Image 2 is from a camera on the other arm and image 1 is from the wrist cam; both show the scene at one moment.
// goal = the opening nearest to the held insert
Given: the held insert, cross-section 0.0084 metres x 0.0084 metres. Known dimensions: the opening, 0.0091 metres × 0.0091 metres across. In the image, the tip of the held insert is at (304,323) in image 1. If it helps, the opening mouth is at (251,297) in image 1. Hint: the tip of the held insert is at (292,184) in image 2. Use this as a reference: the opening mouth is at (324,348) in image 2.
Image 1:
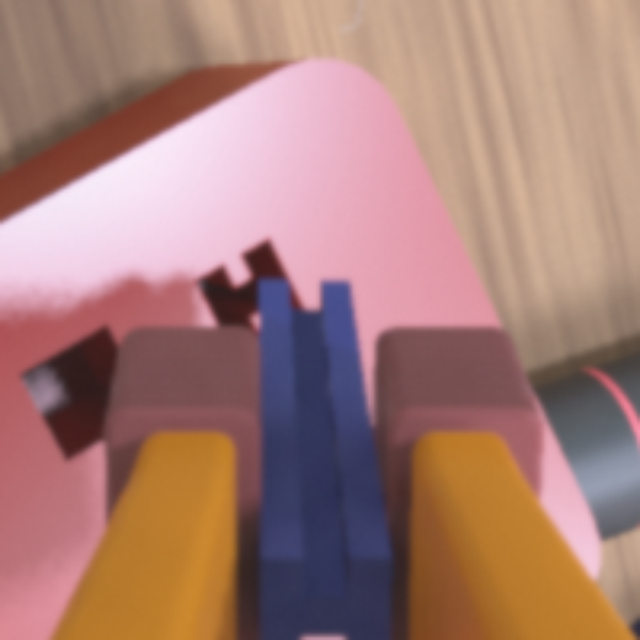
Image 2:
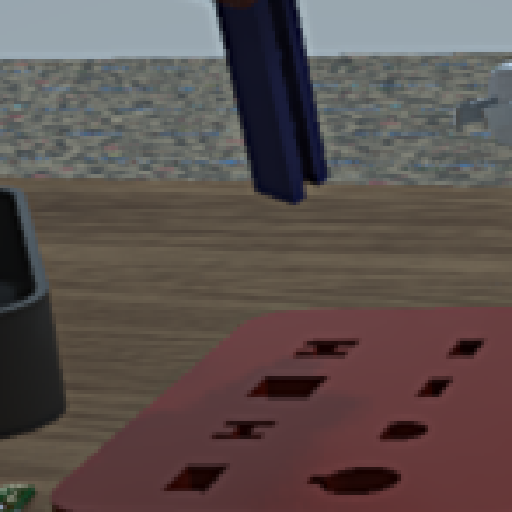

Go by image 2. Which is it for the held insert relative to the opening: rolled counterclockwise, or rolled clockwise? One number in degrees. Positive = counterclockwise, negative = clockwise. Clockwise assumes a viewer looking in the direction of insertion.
-26

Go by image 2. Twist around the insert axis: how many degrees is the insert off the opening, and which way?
26°, clockwise

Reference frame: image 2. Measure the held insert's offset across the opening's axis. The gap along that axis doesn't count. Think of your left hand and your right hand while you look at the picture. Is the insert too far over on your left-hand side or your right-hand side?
It's too far over on the left-hand side.

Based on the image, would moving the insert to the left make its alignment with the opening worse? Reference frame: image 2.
Yes

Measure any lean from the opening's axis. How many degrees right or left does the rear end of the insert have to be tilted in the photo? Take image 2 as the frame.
5° right.

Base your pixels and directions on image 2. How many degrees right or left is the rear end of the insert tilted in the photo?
5° left.

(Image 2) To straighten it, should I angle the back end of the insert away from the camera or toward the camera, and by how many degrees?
Away from the camera, 21 degrees

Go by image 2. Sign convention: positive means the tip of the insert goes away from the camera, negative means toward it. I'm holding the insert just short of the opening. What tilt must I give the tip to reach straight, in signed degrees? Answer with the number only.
-21

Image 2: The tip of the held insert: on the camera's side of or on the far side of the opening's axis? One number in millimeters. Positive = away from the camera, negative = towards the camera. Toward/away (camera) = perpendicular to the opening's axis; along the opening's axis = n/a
-2.7
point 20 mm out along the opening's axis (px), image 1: (316,314)
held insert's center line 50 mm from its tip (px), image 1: (319,531)
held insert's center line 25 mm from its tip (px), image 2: (262,37)
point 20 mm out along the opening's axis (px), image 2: (313,225)
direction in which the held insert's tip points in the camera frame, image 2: [0.17, 0.64, 0.75]
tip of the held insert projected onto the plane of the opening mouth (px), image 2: (308,355)
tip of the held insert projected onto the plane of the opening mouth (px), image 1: (216,299)

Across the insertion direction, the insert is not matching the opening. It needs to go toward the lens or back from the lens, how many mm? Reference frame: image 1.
Back from the lens, 3.7 mm.

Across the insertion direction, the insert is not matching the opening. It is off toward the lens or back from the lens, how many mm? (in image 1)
Toward the lens, 3.7 mm.
